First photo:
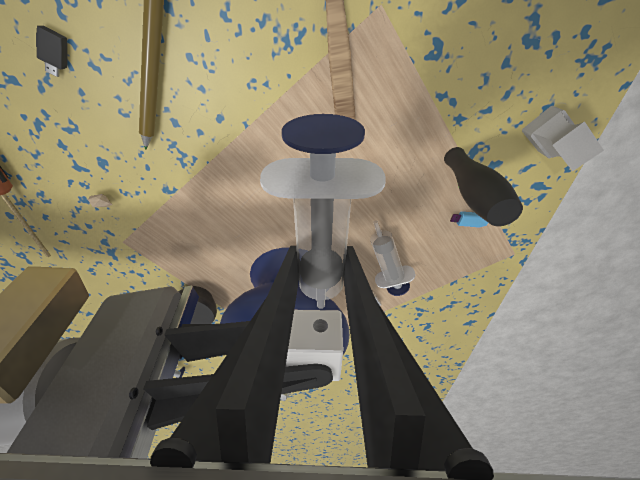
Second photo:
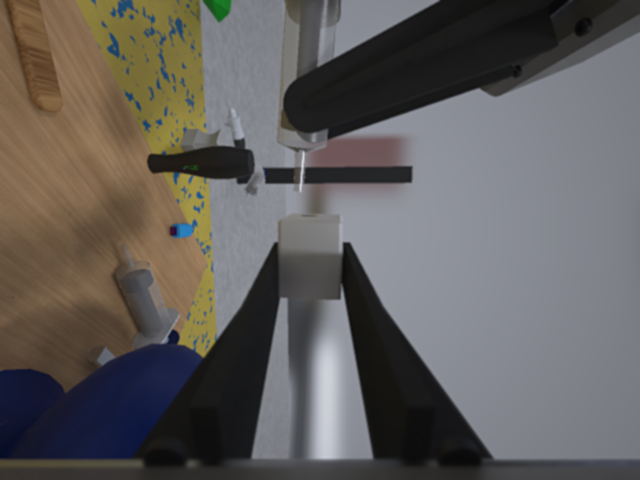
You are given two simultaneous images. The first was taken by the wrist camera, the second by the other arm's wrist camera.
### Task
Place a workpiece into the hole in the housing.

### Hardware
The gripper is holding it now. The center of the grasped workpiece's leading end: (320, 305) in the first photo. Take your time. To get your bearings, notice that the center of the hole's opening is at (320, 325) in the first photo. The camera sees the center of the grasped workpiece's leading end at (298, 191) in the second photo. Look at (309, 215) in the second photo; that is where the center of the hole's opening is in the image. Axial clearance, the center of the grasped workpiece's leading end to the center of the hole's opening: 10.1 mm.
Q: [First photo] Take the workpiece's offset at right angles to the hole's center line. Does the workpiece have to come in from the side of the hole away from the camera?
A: Yes

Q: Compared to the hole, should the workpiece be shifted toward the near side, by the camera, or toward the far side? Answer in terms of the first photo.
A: Toward the near side, 5 mm.

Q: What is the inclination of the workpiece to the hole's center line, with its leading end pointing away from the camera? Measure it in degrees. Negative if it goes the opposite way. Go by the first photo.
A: 4

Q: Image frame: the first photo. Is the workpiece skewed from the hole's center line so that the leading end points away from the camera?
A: Yes
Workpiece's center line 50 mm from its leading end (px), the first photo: (321, 229)
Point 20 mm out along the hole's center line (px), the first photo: (320, 300)
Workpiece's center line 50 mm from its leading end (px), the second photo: (307, 62)
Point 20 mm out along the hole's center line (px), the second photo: (309, 166)
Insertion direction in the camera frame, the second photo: [-0.01, 0.99, 0.13]
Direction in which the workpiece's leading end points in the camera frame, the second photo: [-0.08, 0.99, 0.14]
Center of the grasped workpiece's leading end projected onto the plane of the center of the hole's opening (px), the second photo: (298, 215)
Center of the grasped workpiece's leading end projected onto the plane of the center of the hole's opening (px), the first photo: (320, 317)
